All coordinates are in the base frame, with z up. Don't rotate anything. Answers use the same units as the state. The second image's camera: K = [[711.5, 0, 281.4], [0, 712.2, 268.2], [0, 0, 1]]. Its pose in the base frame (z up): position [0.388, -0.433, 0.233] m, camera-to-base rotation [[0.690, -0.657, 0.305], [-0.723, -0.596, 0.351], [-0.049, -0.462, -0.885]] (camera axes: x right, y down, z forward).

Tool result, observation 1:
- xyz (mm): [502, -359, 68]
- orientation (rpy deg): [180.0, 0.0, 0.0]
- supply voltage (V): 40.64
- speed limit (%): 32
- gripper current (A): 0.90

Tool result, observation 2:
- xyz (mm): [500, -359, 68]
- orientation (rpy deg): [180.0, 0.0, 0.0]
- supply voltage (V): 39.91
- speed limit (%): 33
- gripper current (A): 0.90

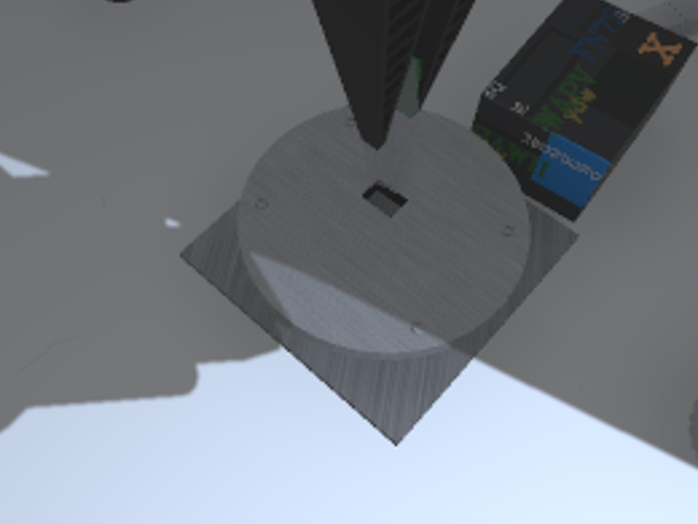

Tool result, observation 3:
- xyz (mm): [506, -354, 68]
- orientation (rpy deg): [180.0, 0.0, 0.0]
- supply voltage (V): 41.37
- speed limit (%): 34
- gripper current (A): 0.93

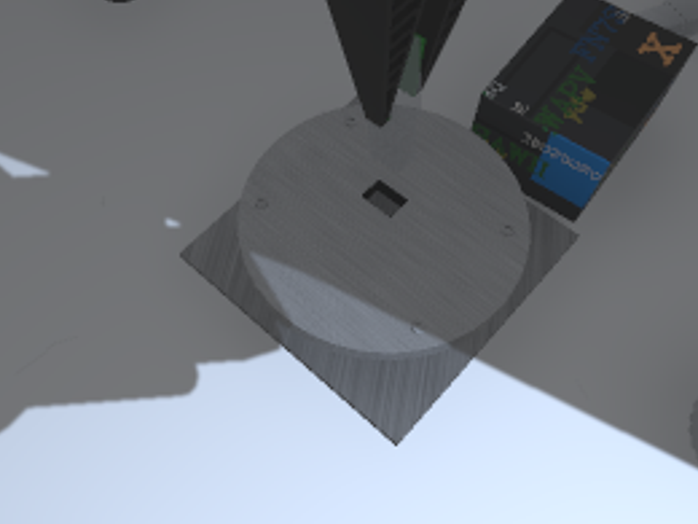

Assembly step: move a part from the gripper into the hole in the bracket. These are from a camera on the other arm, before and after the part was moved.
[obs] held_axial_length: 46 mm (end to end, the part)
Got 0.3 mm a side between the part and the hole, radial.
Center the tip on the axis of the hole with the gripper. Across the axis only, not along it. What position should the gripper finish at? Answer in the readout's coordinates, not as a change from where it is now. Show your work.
Now at [506, -354, 68]
Move by [-1, 0, 0]
x: 506 - 1 = 505
y: -354 + 0 = -354
z: 68 + 0 = 68
Answer: [505, -354, 68]
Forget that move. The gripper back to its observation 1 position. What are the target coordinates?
[502, -359, 68]
